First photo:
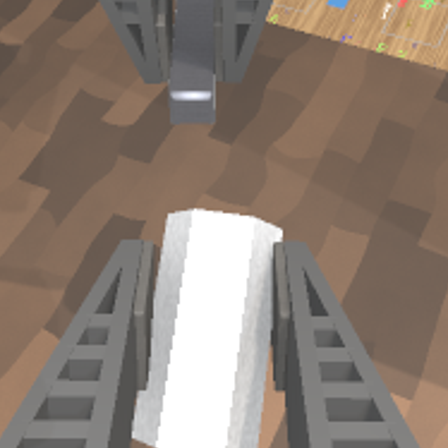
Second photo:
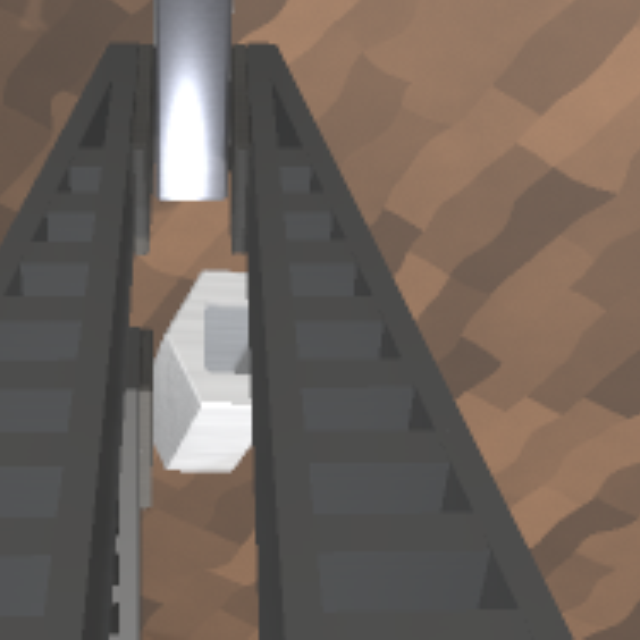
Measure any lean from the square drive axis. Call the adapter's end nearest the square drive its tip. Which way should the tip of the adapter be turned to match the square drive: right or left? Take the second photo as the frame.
Left

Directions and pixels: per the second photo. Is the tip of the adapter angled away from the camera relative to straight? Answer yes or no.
no

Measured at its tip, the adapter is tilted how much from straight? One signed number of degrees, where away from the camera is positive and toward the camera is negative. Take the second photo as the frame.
-27°

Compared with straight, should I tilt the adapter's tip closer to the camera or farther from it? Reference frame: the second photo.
Farther from the camera.

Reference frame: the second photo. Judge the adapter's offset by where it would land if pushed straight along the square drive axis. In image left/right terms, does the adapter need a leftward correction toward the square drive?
Yes

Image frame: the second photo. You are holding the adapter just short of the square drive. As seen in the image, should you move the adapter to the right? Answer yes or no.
No

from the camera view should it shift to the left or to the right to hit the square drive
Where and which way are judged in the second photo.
to the left
